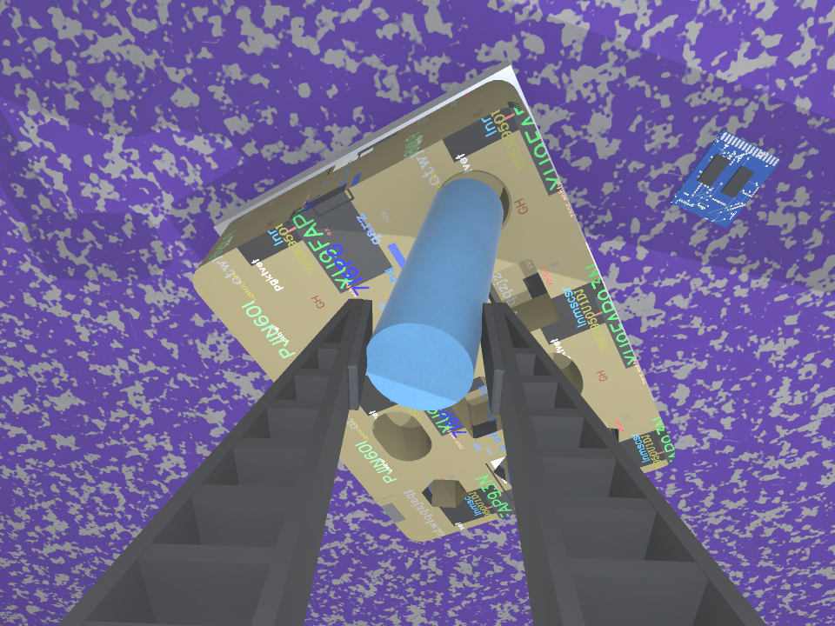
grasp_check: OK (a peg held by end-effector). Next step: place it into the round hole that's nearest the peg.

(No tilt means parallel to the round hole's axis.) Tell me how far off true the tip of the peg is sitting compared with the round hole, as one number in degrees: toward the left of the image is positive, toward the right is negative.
-9.8°
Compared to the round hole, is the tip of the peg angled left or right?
Right.
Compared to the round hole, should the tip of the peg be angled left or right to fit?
Left.
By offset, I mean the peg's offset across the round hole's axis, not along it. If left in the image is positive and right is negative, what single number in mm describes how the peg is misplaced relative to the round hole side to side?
+2.4 mm
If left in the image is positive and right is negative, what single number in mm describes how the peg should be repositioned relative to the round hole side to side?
-2.4 mm
